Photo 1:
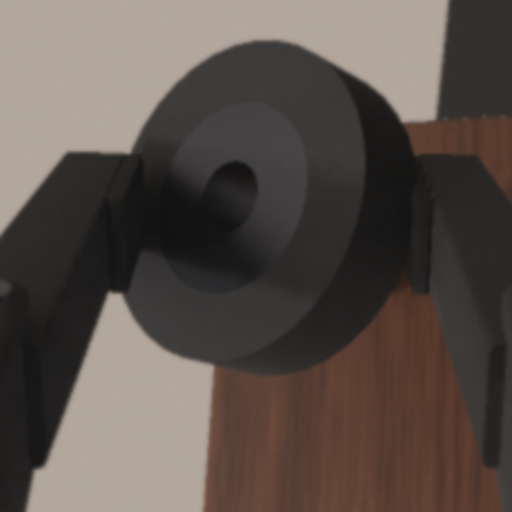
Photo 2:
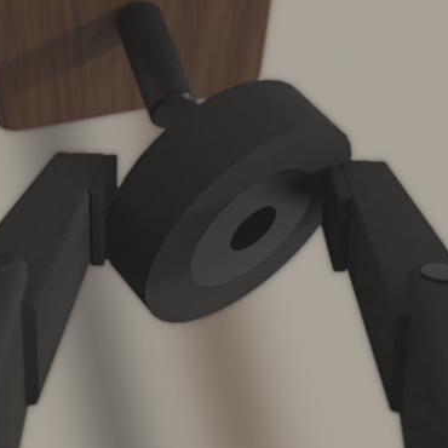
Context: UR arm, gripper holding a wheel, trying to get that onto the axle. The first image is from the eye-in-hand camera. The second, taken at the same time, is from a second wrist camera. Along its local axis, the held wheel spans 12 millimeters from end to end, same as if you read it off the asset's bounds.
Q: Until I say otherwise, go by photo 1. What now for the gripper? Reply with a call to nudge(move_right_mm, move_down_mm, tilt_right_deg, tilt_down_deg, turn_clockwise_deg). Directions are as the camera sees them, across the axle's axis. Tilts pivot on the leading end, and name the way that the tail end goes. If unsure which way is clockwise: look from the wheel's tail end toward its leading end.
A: nudge(0.3, -3.0, 20, 1, 0)
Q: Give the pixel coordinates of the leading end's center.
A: (289, 220)
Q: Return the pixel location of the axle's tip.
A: (330, 233)
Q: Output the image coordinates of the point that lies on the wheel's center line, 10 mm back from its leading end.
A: (238, 200)
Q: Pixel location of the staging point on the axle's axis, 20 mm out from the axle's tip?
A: (284, 190)
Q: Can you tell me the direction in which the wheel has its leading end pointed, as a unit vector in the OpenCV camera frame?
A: [0.61, 0.25, 0.76]
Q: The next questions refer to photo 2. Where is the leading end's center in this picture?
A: (206, 179)
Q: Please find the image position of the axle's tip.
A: (175, 113)
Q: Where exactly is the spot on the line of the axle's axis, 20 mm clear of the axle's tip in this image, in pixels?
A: (210, 205)
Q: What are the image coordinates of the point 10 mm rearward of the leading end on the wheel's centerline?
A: (246, 221)
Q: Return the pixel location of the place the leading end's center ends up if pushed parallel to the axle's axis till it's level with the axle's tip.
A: (176, 101)
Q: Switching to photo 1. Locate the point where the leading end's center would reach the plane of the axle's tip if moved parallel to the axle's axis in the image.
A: (328, 254)
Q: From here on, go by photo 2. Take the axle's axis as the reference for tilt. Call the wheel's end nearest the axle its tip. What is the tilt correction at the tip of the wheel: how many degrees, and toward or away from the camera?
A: 6° away from the camera
